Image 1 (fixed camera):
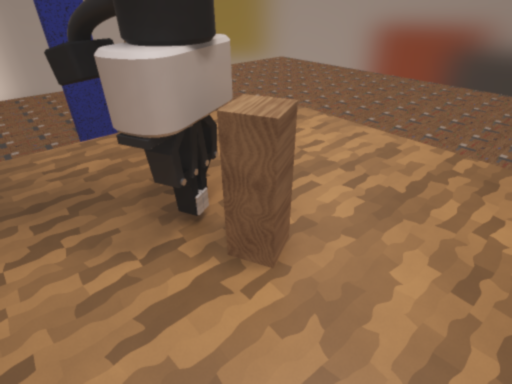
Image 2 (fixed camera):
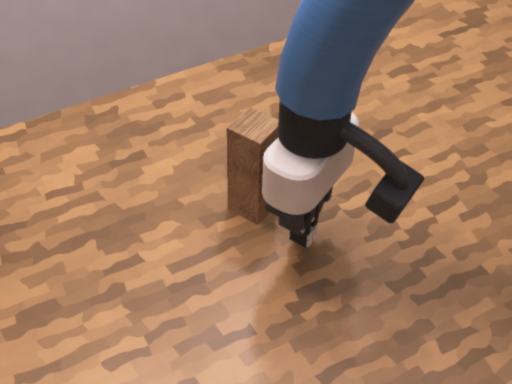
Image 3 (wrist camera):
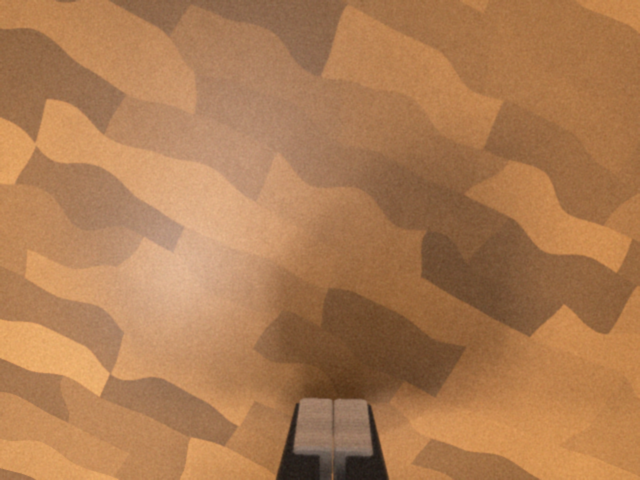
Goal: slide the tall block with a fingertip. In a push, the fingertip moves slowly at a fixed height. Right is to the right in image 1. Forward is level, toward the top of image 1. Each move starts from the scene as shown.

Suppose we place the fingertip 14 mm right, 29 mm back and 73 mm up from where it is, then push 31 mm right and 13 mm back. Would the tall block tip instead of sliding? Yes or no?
Yes

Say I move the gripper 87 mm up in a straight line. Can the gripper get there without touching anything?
Yes.

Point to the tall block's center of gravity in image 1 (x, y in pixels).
[259, 185]

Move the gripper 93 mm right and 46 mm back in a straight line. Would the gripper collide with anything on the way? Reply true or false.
true
